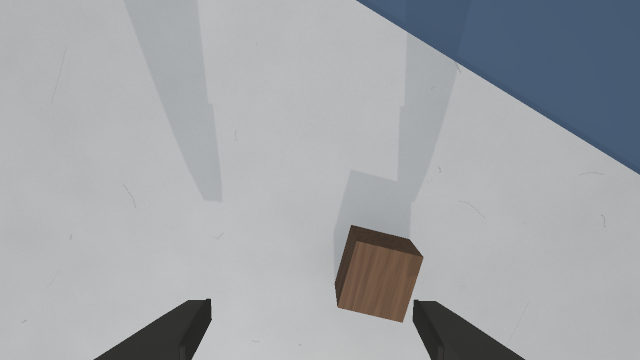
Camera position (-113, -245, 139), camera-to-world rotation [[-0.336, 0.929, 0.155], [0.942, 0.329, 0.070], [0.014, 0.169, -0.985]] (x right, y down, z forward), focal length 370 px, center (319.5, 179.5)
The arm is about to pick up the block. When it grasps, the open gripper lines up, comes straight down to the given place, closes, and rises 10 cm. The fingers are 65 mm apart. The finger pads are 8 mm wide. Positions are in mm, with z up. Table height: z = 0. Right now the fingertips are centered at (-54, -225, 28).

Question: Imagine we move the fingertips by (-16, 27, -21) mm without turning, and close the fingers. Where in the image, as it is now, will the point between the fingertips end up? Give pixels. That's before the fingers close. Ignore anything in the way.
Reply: (393, 265)

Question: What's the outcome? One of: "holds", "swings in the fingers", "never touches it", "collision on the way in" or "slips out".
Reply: holds

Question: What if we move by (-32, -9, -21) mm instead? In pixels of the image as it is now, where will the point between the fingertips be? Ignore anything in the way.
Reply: (320, 194)

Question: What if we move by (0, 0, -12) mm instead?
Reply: (312, 292)

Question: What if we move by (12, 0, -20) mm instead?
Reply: (302, 309)

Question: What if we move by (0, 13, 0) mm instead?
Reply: (351, 321)

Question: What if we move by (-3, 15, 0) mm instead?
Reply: (358, 315)
